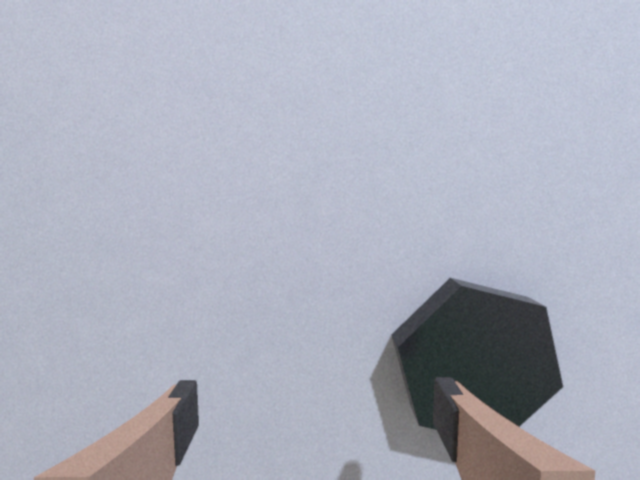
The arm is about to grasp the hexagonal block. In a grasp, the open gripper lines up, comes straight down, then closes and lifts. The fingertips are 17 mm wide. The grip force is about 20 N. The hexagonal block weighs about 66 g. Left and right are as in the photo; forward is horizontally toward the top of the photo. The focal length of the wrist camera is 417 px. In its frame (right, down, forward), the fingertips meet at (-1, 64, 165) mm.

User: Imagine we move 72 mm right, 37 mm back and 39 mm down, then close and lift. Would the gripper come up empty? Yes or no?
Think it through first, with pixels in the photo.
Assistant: Open fingertips: (366, 431) and (551, 429)
Their height above the table: 9 mm
Way in: clear.
The fingers overlap it by 7 mm from their tips.
They meet a corner or a slope.
That's too steep for friction to hold.
Answer: Yes

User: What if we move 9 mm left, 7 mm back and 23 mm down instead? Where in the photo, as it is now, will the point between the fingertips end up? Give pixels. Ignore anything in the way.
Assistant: (296, 388)

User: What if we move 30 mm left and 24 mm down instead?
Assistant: (248, 374)
